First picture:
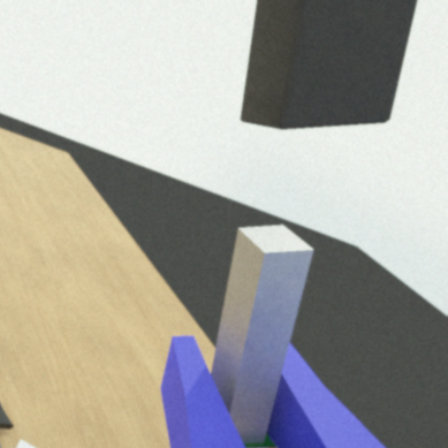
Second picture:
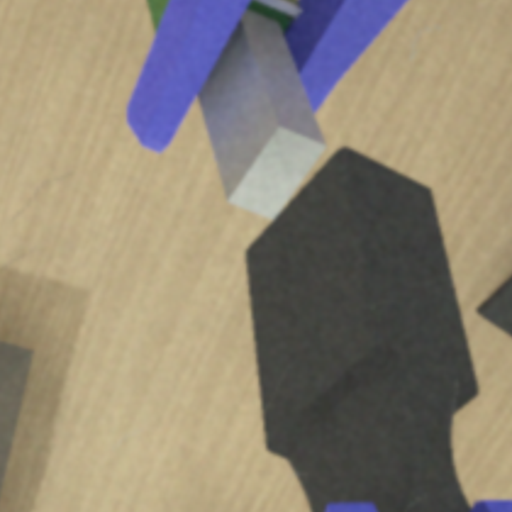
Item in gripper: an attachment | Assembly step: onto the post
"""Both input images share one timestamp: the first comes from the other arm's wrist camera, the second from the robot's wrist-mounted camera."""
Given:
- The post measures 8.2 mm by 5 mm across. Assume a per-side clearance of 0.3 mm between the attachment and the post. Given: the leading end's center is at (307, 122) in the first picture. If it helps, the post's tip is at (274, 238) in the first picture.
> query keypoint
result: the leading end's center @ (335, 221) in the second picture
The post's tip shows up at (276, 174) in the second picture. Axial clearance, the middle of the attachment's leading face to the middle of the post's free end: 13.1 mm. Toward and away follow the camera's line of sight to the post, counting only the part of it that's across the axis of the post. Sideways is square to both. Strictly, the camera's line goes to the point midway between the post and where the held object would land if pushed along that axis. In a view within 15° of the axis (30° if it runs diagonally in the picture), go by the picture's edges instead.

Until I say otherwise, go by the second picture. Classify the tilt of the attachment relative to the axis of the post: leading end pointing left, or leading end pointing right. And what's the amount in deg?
Right, 6°

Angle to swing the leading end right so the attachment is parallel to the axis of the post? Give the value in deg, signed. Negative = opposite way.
-6

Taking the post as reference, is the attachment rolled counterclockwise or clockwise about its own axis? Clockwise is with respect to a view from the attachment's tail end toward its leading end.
Clockwise

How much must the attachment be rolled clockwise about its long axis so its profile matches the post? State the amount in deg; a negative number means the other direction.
-3

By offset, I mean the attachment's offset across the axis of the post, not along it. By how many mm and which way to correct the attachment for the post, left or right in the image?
3.2 mm left

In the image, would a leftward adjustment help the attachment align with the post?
Yes

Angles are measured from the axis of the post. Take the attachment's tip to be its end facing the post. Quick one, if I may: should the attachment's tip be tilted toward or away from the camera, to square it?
Away

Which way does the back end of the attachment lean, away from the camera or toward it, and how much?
Away from the camera, 4 degrees.

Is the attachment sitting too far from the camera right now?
No

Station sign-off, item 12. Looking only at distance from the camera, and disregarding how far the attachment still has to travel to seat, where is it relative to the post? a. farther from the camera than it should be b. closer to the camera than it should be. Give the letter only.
b
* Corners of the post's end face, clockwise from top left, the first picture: (238, 228), (282, 225), (313, 249), (264, 252)
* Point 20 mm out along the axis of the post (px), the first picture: (318, 40)
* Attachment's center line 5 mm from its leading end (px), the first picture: (318, 66)
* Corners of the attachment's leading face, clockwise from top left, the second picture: (341, 141), (435, 188), (329, 293), (240, 252)
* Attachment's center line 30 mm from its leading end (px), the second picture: (378, 478)
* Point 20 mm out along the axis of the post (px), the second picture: (317, 295)
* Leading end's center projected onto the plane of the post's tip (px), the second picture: (306, 145)
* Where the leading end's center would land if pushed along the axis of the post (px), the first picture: (278, 249)

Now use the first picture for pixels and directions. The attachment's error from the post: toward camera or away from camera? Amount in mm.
Toward camera, 3.5 mm.

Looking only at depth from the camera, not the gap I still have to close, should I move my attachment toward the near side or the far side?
Toward the far side.
